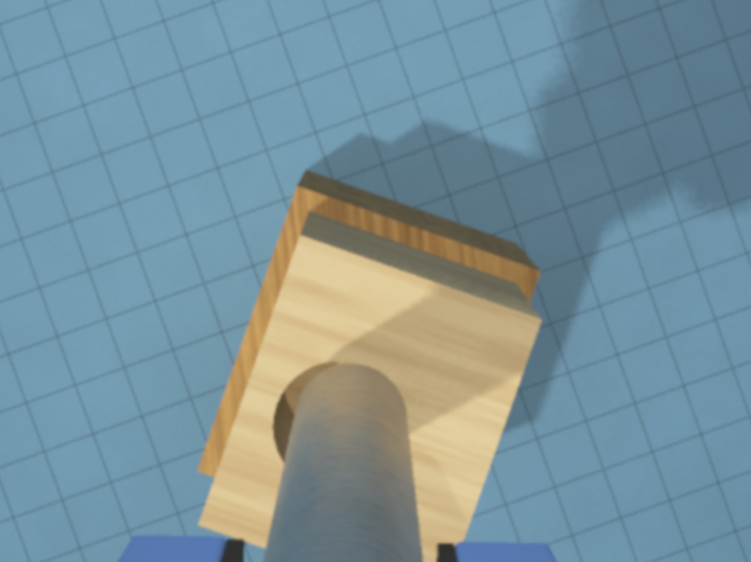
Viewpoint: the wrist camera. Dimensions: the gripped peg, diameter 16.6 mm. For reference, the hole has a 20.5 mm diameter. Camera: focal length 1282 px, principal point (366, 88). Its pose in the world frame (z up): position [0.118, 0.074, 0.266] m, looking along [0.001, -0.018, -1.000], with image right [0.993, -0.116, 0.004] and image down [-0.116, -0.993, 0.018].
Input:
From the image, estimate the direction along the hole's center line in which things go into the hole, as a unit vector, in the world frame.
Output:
[0.00, 0.00, -1.00]
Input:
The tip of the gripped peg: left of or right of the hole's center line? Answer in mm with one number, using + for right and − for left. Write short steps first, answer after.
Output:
Tip at (351, 416), hole at (338, 426)
Gap along the axis ≈ 7.0 mm
Pushed straight in, it lands at (351, 403)
Its miss has a component of 11.5 px right
Scale that way ≈ 6.48 px/mm
Offset = 11.5 / 6.48 = 1.8 mm
=> 1.8
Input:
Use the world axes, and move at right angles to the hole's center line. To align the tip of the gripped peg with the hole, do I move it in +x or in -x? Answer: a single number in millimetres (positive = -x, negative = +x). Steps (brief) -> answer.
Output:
Move right ≈ -1.8 mm, along [0.99, -0.16, 0.00]
Move away from the camera ≈ 3.7 mm, along [-0.16, -0.99, 0.00]
x: -1.8 × 0.99 + 3.7 × -0.16 = -2.4 mm
=> 2.4
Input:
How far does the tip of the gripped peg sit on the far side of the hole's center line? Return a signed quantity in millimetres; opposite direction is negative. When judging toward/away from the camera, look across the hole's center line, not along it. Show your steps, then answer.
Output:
Tip at (351, 416), hole at (338, 426)
Gap along the axis ≈ 7.0 mm
Pushed straight in, it lands at (351, 403)
Its miss has a component of 23.8 px towards the camera
Scale that way ≈ 6.45 px/mm
Offset = 23.8 / 6.45 = 3.7 mm
=> -3.7
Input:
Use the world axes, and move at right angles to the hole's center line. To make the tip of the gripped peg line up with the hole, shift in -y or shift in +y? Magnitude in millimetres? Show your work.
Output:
Move right ≈ -1.8 mm, along [0.99, -0.16, 0.00]
Move away from the camera ≈ 3.7 mm, along [-0.16, -0.99, 0.00]
y: -1.8 × -0.16 + 3.7 × -0.99 = -3.4 mm
=> -y, 3.4 mm
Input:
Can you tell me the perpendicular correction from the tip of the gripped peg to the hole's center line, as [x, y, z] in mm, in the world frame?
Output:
[-2.4, -3.3, 0.0]
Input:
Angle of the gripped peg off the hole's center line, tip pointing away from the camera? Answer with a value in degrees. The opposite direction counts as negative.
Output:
0
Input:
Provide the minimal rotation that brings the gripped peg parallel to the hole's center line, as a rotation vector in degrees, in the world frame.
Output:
[0, 0, 0]
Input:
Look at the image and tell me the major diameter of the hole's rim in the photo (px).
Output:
132 px
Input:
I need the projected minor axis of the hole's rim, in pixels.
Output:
130 px
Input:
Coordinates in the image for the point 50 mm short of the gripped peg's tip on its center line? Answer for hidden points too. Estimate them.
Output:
(345, 538)
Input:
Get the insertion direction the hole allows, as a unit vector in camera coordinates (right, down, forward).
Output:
[0.00, -0.02, 1.00]
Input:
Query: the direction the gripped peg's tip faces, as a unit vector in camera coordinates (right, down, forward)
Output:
[0.00, -0.01, 1.00]
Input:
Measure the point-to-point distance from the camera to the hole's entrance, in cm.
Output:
20.5 cm
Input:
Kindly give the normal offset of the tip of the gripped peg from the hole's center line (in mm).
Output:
4.1 mm
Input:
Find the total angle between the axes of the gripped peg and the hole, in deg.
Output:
0 deg
